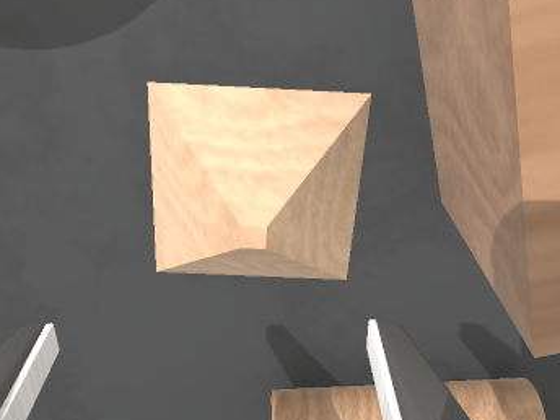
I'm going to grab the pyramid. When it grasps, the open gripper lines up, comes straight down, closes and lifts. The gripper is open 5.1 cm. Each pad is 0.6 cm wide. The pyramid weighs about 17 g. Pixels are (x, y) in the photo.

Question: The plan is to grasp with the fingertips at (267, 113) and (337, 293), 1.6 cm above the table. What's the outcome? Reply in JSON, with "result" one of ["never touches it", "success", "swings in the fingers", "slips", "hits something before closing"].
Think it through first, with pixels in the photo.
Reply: Way in: clear.
The fingers overlap it by 0.5 cm from their tips.
They meet a corner or a slope.
That's too steep for friction to hold.
Answer: {"result": "slips"}
